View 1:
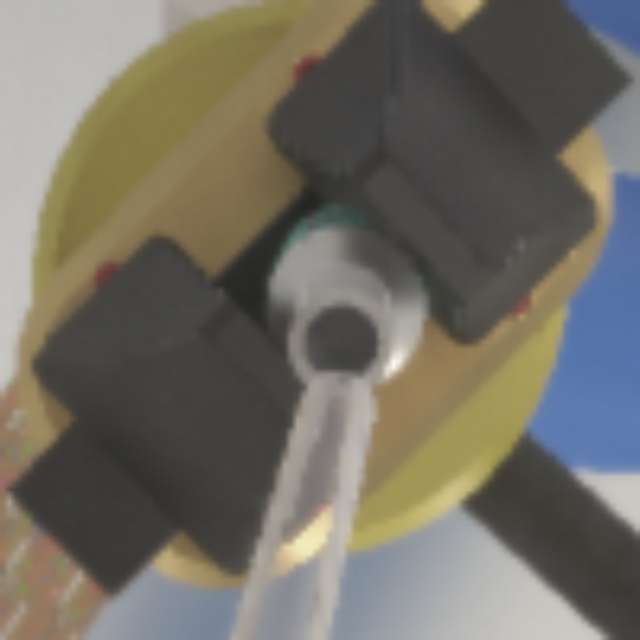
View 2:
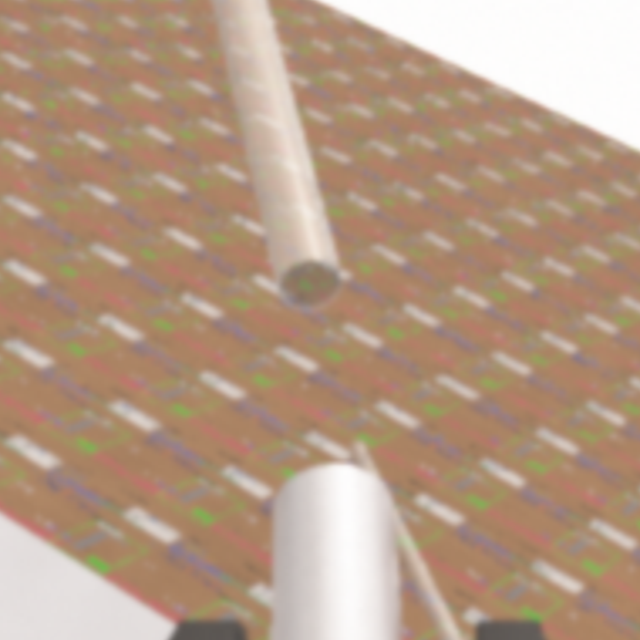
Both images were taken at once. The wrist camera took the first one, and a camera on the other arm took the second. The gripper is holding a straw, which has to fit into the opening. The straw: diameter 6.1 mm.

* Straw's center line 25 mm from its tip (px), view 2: (273, 139)

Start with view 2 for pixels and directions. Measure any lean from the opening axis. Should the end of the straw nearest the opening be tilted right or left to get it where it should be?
left

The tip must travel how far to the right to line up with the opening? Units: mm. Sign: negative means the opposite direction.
1.6

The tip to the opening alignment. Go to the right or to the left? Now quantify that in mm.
1.6 mm right
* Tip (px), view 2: (310, 285)

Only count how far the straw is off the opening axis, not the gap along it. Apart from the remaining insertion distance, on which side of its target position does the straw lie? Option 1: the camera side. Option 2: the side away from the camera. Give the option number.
1

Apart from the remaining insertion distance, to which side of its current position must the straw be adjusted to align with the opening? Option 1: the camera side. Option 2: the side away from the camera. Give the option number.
2
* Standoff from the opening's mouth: 29.7 mm
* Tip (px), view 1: (337, 407)
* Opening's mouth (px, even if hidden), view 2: (333, 511)
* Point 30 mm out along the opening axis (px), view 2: (327, 297)
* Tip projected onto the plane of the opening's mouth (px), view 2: (313, 496)
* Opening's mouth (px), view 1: (341, 343)
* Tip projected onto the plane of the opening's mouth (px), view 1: (341, 368)

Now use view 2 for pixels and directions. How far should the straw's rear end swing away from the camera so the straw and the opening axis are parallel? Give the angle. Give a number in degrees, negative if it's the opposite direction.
3

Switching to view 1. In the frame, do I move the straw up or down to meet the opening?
up

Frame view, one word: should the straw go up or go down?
up

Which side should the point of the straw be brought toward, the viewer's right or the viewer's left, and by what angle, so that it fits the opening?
The viewer's left, 3°
